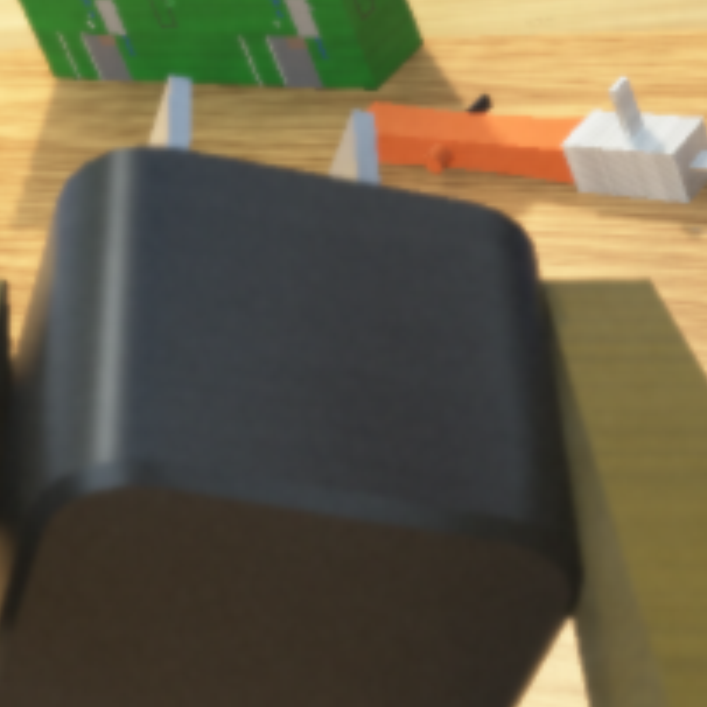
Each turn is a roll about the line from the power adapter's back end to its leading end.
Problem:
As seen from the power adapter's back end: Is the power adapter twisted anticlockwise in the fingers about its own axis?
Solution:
no
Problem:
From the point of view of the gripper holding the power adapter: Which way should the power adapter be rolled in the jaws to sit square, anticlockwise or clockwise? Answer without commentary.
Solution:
anticlockwise
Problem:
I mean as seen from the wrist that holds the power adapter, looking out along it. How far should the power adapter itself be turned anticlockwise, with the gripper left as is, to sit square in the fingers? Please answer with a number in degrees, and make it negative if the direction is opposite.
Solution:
15
